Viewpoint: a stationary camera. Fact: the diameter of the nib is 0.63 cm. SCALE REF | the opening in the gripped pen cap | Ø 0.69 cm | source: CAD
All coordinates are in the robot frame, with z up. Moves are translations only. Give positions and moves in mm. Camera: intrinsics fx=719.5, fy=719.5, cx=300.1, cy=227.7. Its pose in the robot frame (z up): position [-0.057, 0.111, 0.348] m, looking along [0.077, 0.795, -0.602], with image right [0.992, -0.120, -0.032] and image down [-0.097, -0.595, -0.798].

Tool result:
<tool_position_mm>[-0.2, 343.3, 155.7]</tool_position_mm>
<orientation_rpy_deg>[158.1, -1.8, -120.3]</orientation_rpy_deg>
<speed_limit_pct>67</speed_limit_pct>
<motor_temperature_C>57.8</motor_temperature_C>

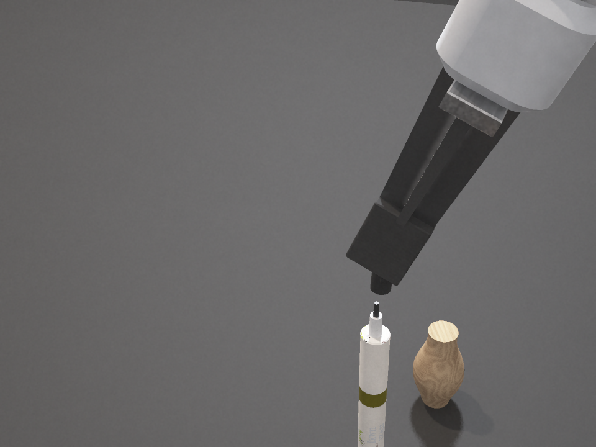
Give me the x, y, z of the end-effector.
[-0.2, 343.3, 155.7]
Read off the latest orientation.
[158.1, -1.8, -120.3]
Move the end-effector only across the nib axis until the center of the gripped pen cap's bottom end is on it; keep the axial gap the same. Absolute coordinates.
[-1.5, 344.2, 155.7]
